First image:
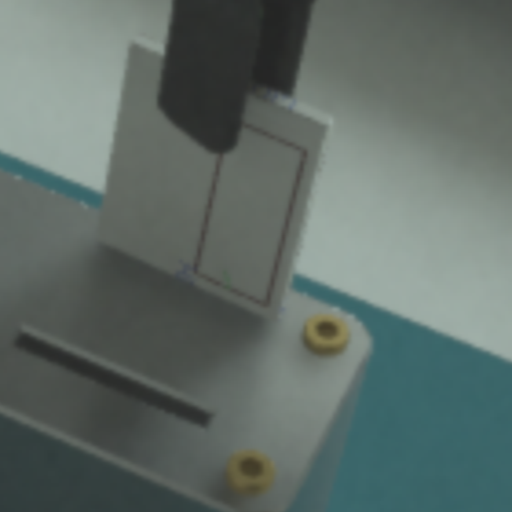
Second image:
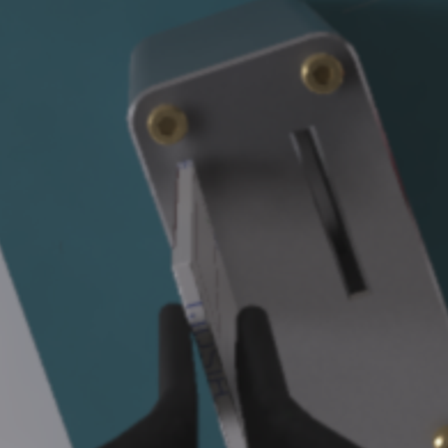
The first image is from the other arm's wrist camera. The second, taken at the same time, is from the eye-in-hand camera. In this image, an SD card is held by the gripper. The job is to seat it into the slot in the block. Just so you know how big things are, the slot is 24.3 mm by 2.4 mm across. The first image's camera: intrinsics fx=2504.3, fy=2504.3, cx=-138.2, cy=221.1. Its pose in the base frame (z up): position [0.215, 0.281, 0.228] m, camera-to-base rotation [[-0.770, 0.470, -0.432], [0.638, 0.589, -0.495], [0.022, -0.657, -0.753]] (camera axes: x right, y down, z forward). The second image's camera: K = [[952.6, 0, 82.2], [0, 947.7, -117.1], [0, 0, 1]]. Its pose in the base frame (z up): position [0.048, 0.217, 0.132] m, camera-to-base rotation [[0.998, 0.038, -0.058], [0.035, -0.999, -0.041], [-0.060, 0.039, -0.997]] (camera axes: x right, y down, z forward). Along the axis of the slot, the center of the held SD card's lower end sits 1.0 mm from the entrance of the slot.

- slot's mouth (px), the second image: (331, 213)
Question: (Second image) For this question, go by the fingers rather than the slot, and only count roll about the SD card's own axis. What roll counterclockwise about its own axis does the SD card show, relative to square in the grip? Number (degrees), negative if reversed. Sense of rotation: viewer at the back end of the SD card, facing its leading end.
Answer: 17
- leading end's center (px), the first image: (188, 276)
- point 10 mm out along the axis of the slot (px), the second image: (346, 243)
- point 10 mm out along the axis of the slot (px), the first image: (120, 321)
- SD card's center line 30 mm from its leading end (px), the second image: (213, 359)
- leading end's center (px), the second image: (209, 241)
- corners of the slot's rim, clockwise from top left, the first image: (21, 327), (212, 410), (204, 425), (12, 341)
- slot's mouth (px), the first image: (111, 375)
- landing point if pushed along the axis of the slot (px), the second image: (208, 239)
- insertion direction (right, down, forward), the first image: [-0.02, 0.66, 0.75]
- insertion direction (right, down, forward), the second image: [0.06, -0.04, 1.00]
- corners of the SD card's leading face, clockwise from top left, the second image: (177, 162), (191, 159), (240, 320), (226, 324)
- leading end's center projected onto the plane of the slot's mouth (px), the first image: (187, 281)
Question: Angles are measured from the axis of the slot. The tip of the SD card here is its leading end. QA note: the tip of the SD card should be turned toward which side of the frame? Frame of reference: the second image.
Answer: Left
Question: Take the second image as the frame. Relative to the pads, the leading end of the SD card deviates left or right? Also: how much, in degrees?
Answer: right, 3 degrees
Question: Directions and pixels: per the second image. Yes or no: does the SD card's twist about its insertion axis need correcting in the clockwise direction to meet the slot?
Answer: No
